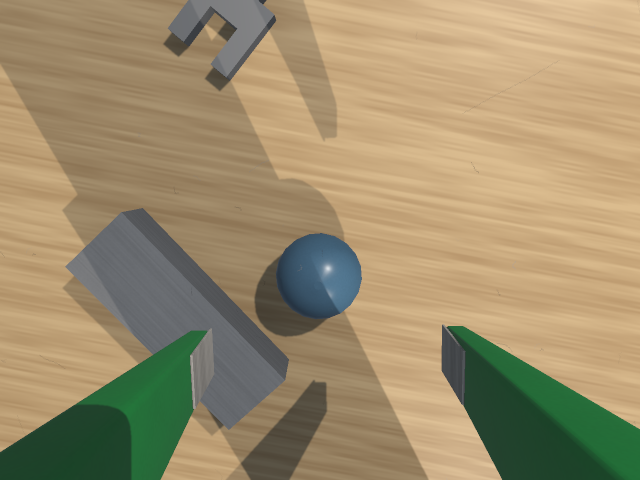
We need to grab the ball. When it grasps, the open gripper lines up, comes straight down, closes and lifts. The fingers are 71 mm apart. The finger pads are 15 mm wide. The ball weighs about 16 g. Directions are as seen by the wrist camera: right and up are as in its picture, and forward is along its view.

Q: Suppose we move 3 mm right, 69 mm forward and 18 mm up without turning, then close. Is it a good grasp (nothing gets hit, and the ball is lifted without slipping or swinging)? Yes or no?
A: Yes

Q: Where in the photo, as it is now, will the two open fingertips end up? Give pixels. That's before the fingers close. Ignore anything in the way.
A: [253, 277] and [410, 274]

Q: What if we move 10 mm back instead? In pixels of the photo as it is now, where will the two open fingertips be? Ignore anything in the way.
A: [205, 359] and [450, 355]

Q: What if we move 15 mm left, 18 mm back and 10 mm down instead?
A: [146, 401] and [404, 397]

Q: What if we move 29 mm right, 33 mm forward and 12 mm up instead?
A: [310, 300] and [498, 297]

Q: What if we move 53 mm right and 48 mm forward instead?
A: [368, 324] and [542, 321]

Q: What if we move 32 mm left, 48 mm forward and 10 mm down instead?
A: [160, 348] and [333, 345]

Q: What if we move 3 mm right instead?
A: [223, 351] and [451, 347]

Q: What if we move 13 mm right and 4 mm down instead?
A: [255, 364] and [484, 360]
